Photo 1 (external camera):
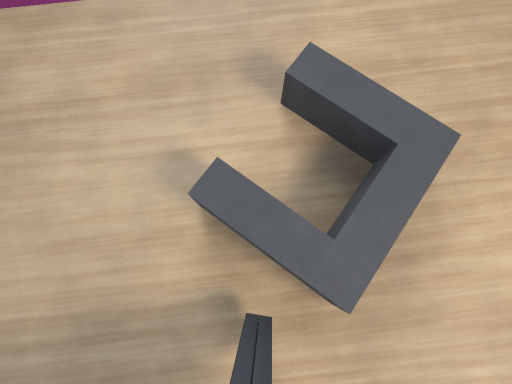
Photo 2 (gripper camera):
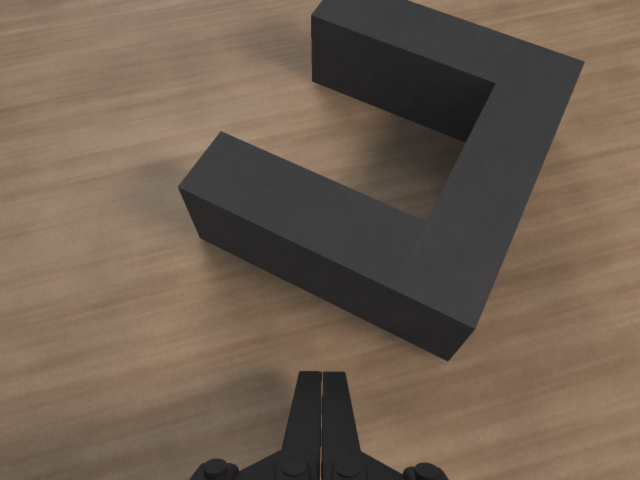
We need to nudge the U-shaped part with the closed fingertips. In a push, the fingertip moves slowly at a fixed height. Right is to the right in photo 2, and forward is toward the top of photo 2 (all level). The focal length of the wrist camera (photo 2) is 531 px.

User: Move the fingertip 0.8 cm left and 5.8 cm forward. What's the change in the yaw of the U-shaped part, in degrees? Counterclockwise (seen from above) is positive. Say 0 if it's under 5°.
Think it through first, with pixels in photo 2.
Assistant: The push goes from [321, 408] to [298, 226].
In photo 2, it goes mostly up.
The center of mass is at [411, 160]. Projected to the push's height, it's at [410, 165].
The push's line passes left of the center of mass.
Pushing up, left of the center of mass, turns it clockwise.
Answer: -15
